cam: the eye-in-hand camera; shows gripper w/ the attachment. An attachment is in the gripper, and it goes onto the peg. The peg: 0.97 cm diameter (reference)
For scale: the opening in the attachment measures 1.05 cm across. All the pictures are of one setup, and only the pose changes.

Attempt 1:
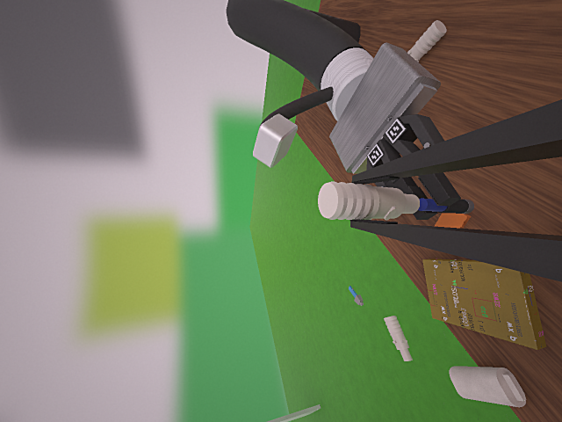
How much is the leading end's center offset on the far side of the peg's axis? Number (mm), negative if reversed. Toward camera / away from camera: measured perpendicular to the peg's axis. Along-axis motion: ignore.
0.0

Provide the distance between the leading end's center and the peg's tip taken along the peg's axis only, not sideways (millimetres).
11.3 mm

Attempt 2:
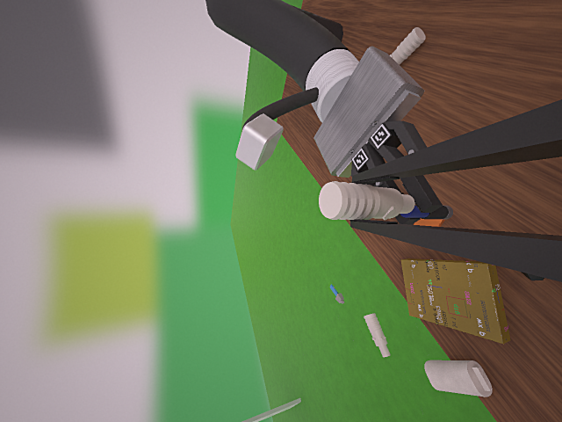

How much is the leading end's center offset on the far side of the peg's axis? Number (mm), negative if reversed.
-0.4

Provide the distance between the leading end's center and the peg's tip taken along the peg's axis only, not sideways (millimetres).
1.5 mm

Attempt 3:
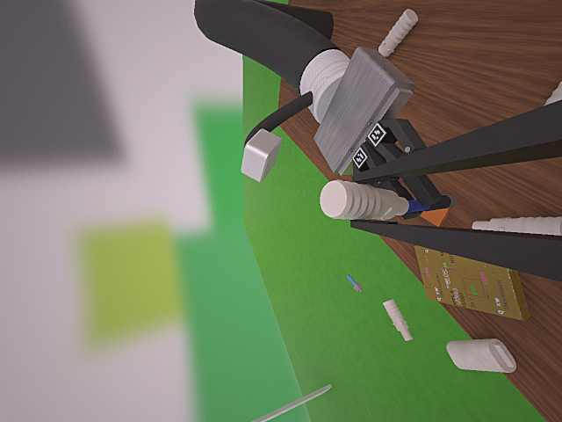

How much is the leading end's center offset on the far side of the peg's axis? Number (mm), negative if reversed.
-0.9

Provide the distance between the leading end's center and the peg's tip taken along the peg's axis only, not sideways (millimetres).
9.7 mm
